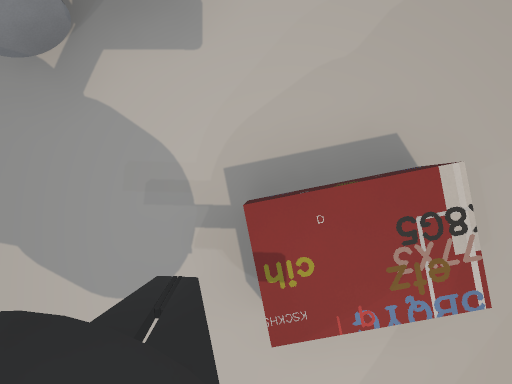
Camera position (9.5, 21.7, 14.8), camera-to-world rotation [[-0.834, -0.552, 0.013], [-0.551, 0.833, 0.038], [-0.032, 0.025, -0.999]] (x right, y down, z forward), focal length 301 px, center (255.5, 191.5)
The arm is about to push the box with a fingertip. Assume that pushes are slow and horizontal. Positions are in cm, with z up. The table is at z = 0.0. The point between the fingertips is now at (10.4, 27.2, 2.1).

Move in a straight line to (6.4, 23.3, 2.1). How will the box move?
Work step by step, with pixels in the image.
The push goes from (178, 280) to (306, 256).
In the image, it goes mostly right.
The center of mass is at (353, 246).
The push's line passes through the center of mass.
Pushing right, through the center of mass, slides it with almost no turn.
Answer: It slides along with almost no turn.
